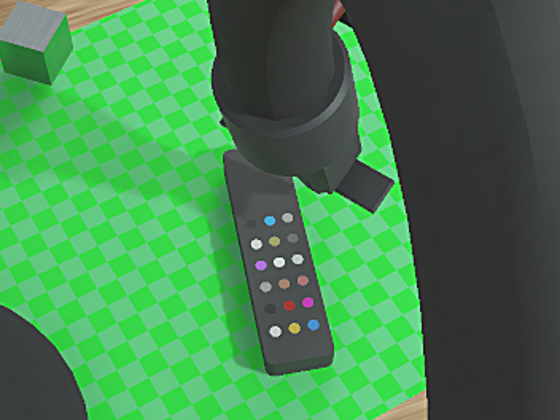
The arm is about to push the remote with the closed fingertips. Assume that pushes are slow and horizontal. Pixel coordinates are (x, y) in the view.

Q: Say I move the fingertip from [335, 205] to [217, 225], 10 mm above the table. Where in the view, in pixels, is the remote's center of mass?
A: [275, 253]

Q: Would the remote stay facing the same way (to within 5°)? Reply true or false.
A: false
